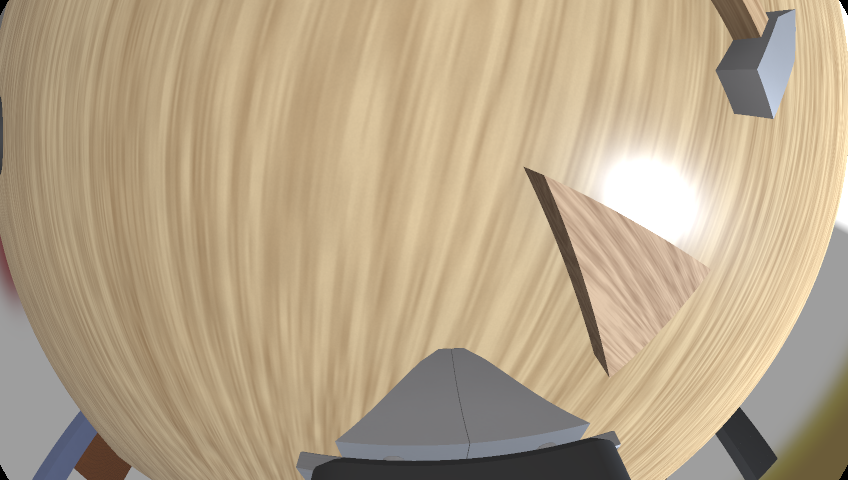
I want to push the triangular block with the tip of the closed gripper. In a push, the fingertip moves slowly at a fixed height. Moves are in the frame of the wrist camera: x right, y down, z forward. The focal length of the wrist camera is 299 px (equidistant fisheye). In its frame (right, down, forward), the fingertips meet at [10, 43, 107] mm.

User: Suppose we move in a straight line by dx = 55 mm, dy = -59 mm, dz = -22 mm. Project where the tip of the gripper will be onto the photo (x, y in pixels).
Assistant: [617, 191]

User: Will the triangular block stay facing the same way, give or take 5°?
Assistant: No.

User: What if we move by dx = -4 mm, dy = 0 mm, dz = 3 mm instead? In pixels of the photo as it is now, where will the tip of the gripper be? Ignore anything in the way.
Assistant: [439, 349]

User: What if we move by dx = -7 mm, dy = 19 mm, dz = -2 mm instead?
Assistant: [432, 397]

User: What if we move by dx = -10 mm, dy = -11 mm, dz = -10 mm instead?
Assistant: [425, 334]
